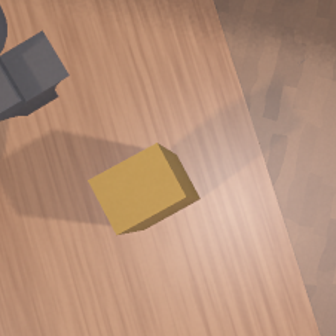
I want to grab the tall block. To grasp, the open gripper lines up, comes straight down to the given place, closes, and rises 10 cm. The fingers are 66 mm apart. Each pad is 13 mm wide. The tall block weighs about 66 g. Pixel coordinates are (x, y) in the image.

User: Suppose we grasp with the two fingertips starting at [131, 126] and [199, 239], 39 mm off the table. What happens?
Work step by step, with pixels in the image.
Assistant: Way in: clear.
The fingers overlap it by 35 mm from their tips.
Width at the pads: 28 mm
Once gripped, the pads press on it head-on.
Weight: about 66 g
Center of mass: [150, 190], 8 mm horizontally from the middle of where it's gripped
The pads can hold that.
Answer: It's held firmly, and lifts cleanly.
